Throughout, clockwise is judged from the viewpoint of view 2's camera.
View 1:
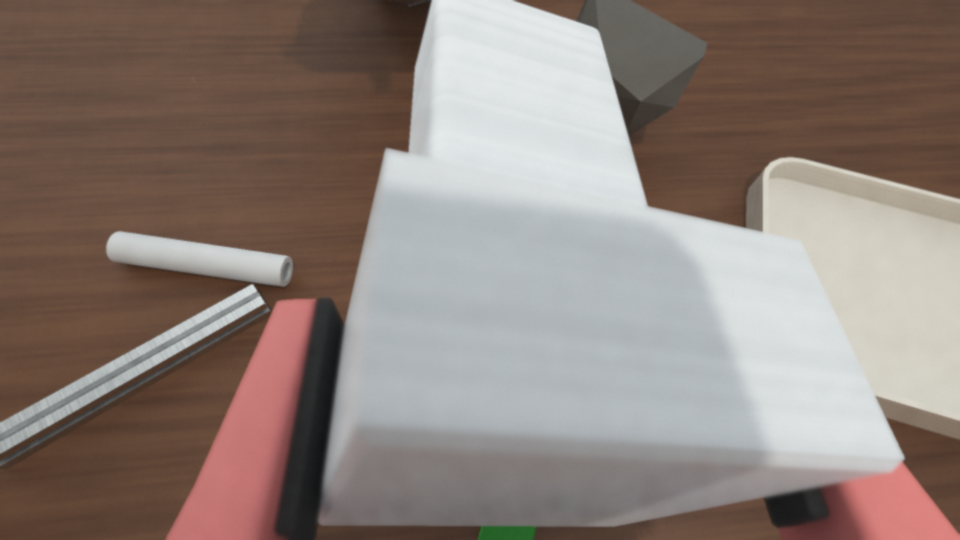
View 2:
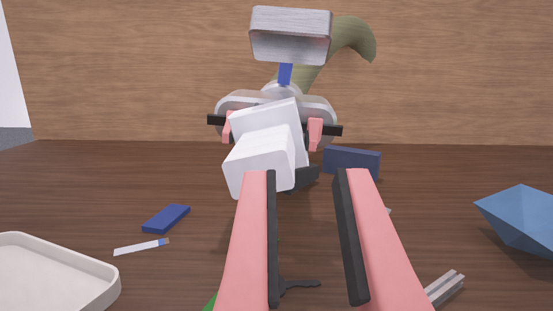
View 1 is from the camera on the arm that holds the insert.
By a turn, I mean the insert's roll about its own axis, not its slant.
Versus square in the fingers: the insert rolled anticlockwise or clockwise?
Anticlockwise

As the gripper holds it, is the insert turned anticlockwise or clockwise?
Anticlockwise
